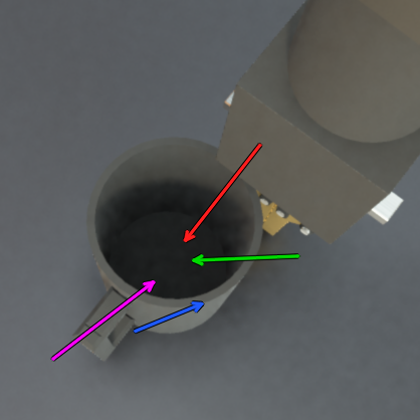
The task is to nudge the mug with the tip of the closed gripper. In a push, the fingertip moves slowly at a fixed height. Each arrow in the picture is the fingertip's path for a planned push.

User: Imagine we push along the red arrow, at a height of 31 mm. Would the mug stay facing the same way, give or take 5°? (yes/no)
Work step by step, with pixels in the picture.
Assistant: The push goes from [260, 144] to [185, 240].
In the picture, it goes mostly down.
The center of mass is at [162, 261]. Projected to the push's height, it's at [162, 266].
The push's line passes through the center of mass.
Pushing down, through the center of mass, slides it with almost no turn.
Answer: yes
